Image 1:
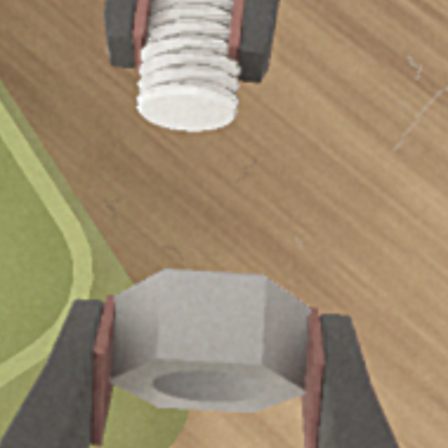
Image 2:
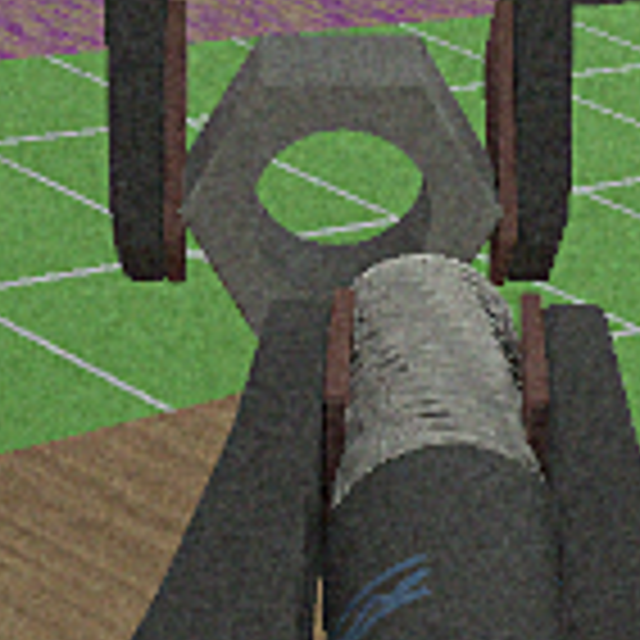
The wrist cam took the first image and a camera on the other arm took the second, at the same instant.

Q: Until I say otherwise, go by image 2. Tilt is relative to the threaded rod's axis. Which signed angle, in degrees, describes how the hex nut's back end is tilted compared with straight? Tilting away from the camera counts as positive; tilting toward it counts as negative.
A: -3.0°
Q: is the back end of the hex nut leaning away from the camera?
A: no
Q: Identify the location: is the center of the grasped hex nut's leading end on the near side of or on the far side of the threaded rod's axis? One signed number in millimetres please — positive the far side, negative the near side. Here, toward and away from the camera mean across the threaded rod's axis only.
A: -1
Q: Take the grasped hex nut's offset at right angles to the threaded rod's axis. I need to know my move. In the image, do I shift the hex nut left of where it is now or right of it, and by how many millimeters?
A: Right of it, 4 mm
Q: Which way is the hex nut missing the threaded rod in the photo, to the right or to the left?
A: It's missing it to the left.
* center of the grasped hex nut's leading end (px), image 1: (212, 300)
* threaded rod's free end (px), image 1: (187, 112)
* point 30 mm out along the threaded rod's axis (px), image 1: (166, 414)
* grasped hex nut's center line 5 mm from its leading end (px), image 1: (209, 350)
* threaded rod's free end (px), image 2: (420, 341)
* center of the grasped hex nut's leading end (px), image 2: (341, 215)
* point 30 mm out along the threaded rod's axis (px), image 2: (397, 166)
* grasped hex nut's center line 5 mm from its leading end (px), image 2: (339, 184)
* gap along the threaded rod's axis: 19 mm
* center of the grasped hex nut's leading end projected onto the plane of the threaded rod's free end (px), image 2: (349, 331)
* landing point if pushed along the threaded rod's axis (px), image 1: (224, 113)
